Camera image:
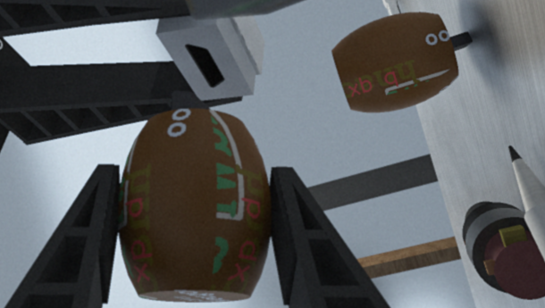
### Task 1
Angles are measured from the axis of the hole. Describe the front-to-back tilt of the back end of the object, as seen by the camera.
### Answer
Leaning away from the camera
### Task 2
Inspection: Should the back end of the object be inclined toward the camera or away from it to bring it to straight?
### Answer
The back end should be inclined 8° toward the camera.
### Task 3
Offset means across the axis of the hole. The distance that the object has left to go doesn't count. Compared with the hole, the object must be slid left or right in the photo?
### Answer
Right
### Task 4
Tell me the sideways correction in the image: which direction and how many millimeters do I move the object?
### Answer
Right, 1.7 mm
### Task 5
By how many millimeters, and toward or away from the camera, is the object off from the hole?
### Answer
5.6 mm toward the camera.
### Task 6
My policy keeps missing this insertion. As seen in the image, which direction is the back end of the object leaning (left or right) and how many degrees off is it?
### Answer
Right, 8 degrees
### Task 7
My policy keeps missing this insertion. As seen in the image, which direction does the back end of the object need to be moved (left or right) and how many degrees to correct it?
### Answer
Left, 8 degrees
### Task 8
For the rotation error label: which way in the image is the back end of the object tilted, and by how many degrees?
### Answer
Right, 8°
